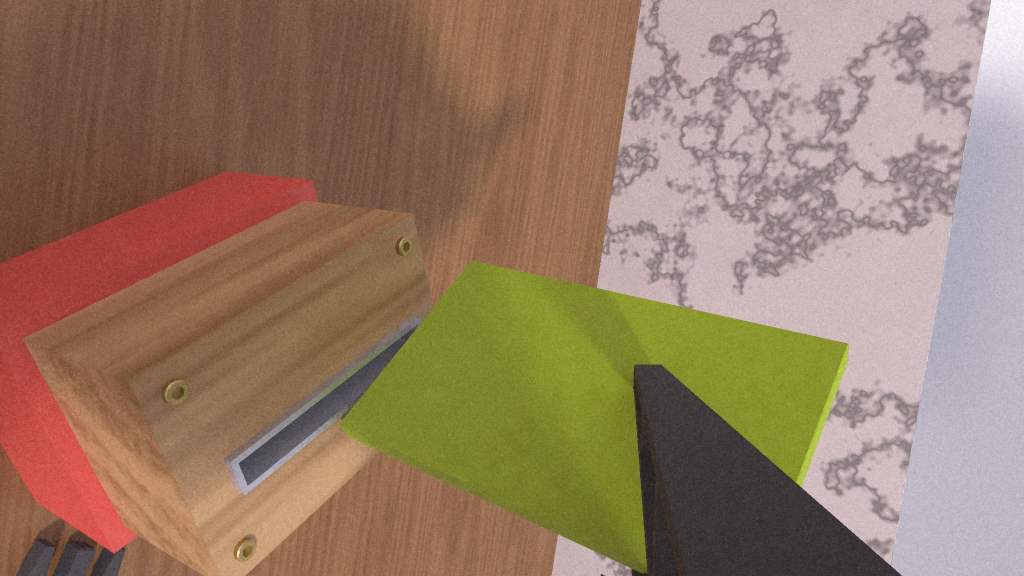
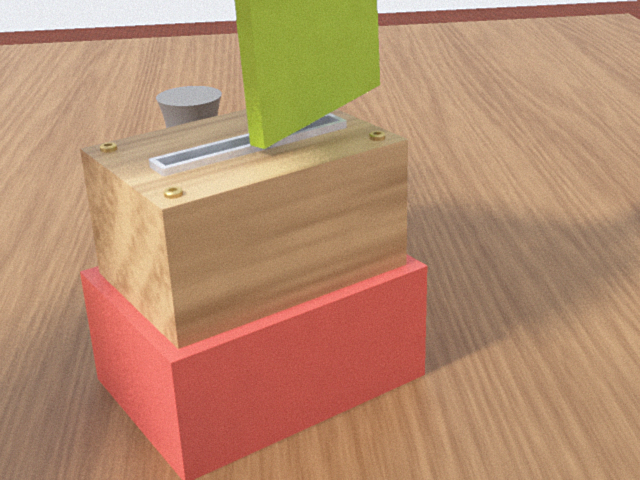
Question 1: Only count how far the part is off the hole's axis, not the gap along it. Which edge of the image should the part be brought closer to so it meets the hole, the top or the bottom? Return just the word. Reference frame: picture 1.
bottom
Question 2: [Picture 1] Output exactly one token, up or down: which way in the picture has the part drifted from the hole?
up
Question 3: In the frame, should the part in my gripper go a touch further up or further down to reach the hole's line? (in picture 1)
down
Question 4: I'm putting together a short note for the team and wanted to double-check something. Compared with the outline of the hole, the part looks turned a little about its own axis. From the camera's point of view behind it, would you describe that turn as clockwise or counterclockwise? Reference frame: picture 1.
Counterclockwise
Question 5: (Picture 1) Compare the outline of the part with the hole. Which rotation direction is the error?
Counterclockwise
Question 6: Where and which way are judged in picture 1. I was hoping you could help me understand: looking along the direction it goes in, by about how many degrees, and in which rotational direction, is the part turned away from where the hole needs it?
18° counterclockwise
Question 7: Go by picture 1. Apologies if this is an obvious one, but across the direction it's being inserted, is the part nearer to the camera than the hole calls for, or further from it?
further
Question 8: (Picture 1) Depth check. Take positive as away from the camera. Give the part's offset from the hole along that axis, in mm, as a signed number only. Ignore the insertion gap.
+14.7
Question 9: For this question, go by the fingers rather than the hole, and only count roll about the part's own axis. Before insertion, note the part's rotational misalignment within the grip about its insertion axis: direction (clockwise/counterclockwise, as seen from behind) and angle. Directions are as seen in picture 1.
Counterclockwise, 31°
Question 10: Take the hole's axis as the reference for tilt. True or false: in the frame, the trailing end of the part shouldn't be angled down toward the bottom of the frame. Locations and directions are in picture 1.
True
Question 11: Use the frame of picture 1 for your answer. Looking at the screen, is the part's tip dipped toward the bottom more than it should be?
No
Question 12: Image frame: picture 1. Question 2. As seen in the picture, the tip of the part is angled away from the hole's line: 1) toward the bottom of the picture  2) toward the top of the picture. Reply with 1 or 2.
2
